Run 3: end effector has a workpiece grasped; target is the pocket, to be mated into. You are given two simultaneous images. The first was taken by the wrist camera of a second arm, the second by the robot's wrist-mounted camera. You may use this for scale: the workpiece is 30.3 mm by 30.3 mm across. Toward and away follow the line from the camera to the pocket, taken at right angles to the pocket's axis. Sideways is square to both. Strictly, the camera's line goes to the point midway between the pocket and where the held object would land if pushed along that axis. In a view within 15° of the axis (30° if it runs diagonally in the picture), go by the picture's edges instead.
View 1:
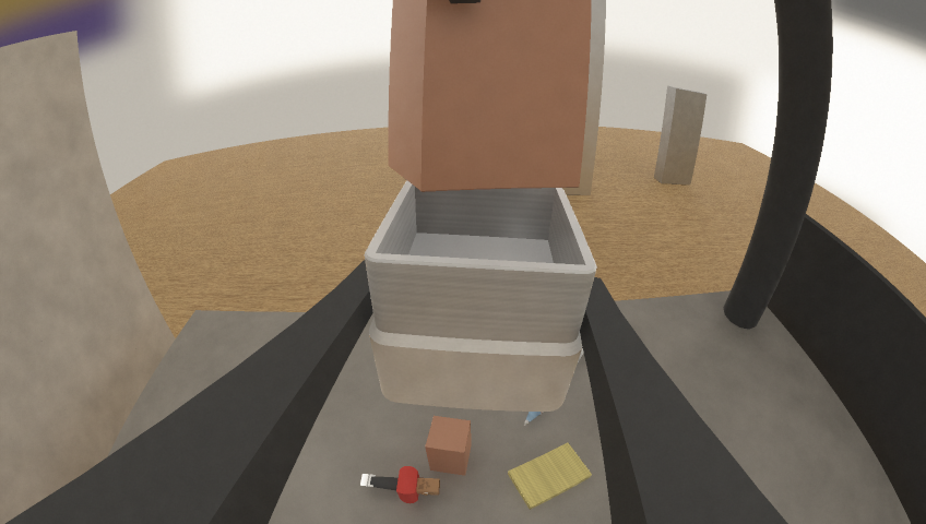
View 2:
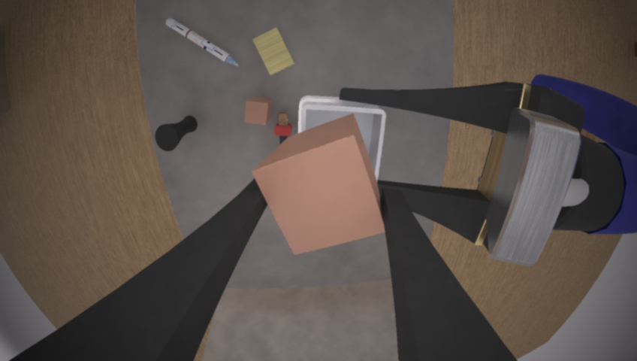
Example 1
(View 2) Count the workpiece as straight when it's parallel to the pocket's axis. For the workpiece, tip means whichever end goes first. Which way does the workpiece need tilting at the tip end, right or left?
Left

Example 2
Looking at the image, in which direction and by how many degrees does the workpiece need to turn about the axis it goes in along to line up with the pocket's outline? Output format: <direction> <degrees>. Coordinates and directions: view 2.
clockwise 25

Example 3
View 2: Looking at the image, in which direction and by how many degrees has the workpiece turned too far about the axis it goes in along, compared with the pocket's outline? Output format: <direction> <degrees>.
counterclockwise 25

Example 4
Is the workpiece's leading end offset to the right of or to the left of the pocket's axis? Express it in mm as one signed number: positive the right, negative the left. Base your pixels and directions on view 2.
-5

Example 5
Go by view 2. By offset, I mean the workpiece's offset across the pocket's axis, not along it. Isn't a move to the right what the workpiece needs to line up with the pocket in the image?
Yes

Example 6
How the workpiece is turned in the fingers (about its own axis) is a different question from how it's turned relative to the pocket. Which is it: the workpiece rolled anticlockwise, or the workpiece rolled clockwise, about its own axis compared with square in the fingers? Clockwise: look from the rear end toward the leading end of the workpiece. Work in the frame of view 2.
Anticlockwise

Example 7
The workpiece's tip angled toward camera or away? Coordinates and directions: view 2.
away

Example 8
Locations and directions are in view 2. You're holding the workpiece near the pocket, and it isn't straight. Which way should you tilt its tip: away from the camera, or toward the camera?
toward
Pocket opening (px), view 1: (483,212)
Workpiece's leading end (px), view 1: (474,174)
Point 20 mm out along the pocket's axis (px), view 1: (488,113)
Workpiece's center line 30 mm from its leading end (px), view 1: (480,29)
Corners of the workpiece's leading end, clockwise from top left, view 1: (388,166), (506,164), (579,188), (421,192)
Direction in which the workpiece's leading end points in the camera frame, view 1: [-0.04, 0.93, 0.38]
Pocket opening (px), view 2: (342,148)
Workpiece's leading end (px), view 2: (332,156)
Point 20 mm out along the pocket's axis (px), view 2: (349,162)
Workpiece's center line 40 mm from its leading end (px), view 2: (321,197)
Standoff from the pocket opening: 6 mm
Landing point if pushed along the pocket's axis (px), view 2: (331,152)
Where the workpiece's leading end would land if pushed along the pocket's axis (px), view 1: (473,202)
